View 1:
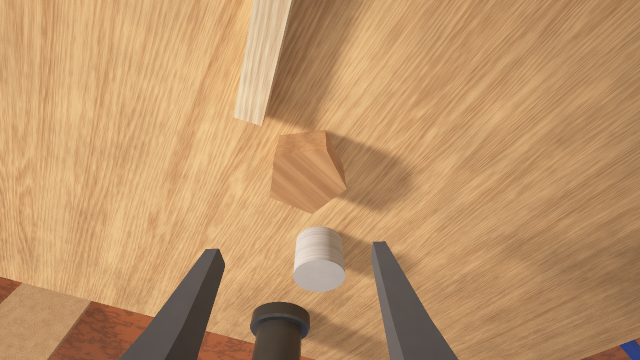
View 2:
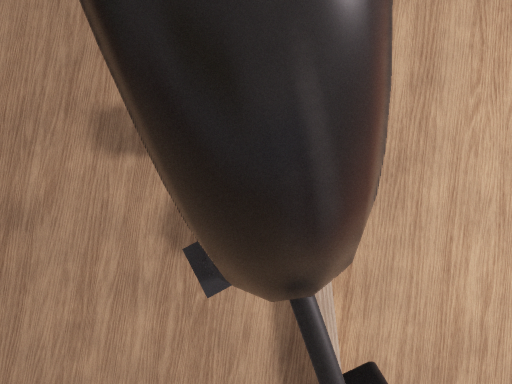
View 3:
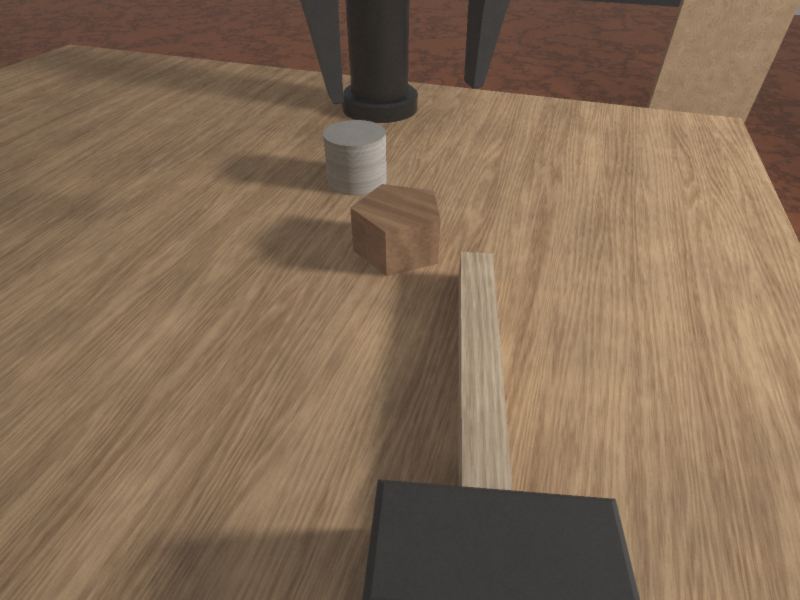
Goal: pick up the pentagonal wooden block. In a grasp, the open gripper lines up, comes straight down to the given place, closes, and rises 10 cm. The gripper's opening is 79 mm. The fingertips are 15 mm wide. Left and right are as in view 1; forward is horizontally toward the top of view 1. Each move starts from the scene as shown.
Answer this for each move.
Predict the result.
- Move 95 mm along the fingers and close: It's held firmly, and lifts cleanly.
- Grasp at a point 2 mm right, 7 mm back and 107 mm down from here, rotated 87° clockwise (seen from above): A finger hits the pentagonal wooden block on the way in.
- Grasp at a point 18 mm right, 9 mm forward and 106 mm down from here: A finger hits the pentagonal wooden block on the way in.
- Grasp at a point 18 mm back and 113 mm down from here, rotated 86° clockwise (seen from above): It's held firmly, and lifts cleanly.
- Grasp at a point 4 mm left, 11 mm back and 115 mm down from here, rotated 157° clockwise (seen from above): It's held firmly, and lifts cleanly.
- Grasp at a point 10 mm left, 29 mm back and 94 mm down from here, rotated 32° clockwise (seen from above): It's held firmly, and lifts cleanly.
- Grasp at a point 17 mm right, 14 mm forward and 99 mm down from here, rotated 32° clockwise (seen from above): It slips out as the fingers close.
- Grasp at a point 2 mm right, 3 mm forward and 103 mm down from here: It's held firmly, and lifts cleanly.
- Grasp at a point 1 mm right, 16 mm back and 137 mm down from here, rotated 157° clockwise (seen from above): A finger hits the table on the way in.
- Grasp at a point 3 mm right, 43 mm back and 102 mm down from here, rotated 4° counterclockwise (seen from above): It slips out as the fingers close.
